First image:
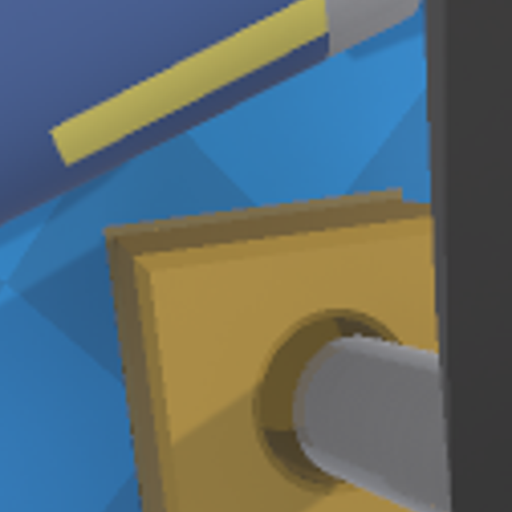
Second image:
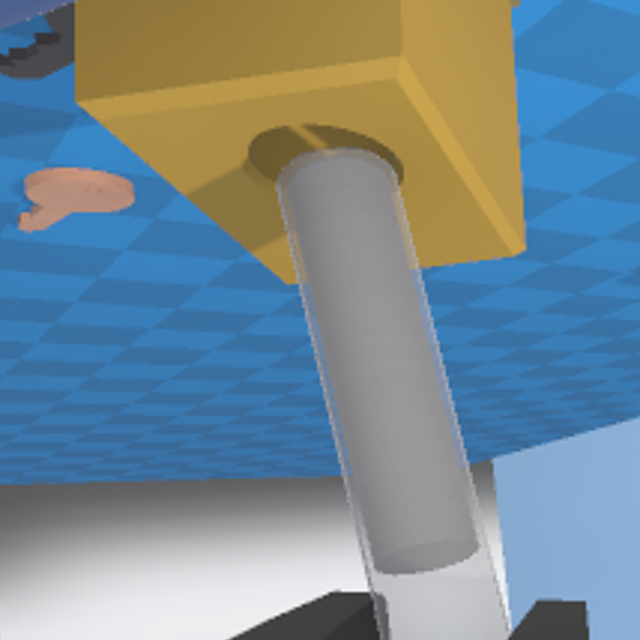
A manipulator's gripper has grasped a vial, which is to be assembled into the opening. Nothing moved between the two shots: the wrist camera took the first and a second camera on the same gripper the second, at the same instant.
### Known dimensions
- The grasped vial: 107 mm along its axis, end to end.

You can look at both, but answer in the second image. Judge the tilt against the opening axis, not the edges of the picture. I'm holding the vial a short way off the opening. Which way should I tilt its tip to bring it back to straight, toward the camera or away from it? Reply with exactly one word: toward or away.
toward
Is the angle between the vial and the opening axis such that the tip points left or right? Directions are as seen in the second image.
left
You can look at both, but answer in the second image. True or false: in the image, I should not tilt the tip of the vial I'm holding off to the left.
True
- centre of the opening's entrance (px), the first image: (335, 404)
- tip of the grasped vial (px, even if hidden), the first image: (349, 407)
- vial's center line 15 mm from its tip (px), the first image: (392, 421)
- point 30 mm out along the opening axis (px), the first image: (380, 442)
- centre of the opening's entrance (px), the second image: (324, 168)
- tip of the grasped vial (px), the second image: (336, 177)
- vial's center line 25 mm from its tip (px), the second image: (373, 332)
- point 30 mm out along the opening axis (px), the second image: (330, 363)
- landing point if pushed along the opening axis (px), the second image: (335, 167)
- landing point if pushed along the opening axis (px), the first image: (347, 405)
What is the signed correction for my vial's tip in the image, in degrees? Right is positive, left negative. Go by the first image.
11°
